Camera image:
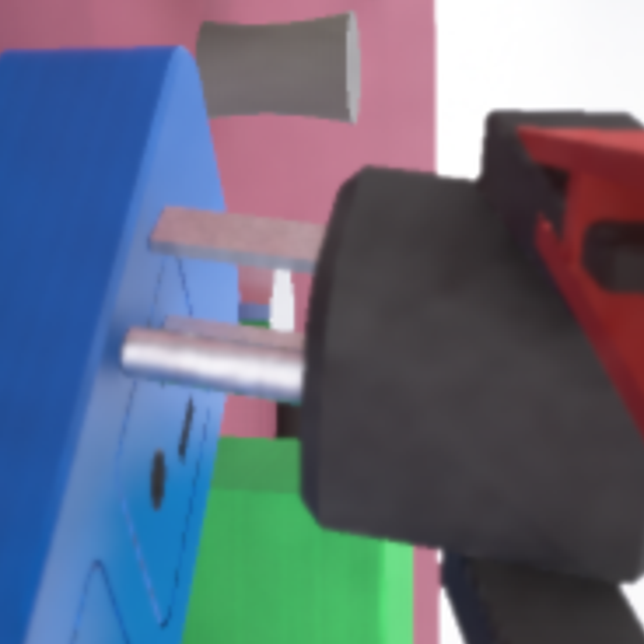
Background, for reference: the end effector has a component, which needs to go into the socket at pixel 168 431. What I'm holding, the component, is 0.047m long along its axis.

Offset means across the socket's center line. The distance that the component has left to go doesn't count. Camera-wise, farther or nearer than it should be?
Nearer
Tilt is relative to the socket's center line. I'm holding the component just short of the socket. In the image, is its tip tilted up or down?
Up
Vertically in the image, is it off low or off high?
High
